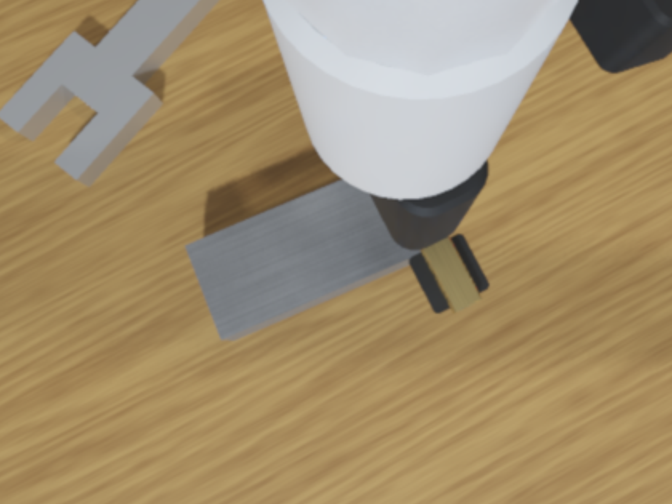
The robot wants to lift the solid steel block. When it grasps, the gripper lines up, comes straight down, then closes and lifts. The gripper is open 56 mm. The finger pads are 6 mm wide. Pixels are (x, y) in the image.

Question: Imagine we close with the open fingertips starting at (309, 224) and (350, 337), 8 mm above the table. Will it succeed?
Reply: No.
